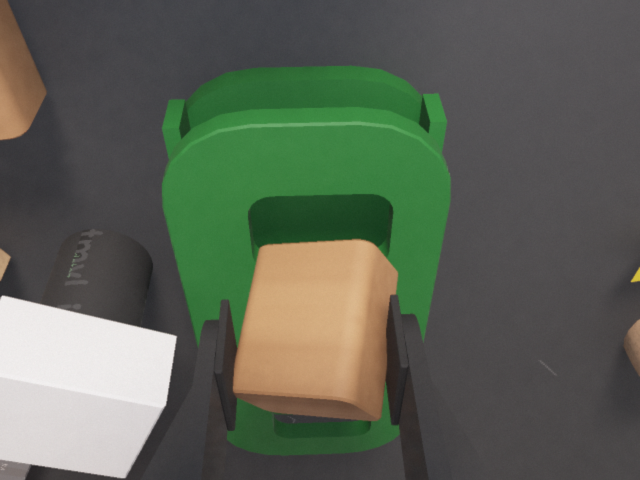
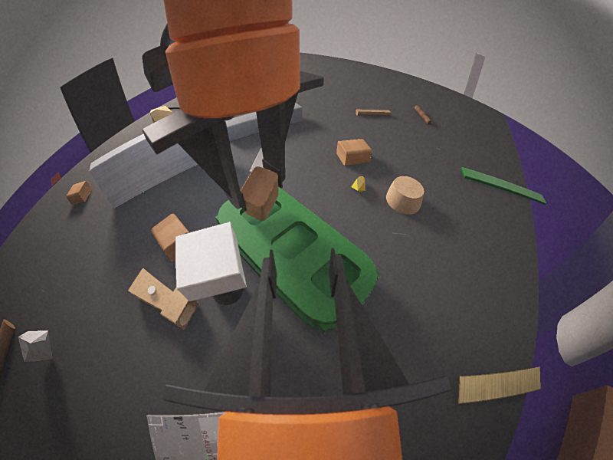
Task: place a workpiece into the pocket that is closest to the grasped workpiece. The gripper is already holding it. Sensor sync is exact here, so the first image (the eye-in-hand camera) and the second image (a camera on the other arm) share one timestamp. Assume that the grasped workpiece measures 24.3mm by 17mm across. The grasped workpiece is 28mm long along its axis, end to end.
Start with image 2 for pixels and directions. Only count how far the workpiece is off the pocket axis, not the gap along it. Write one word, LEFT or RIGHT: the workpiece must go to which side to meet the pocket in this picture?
LEFT
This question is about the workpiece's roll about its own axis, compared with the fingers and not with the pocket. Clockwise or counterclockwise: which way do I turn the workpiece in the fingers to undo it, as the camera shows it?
clockwise
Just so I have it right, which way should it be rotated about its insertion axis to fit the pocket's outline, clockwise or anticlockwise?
Clockwise
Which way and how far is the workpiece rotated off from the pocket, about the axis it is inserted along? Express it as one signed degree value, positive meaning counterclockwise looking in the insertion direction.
+24.1°
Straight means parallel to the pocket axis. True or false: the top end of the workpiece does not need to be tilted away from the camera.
False
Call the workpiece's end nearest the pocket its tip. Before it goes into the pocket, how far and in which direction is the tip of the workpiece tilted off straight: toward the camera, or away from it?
23.0° away from the camera
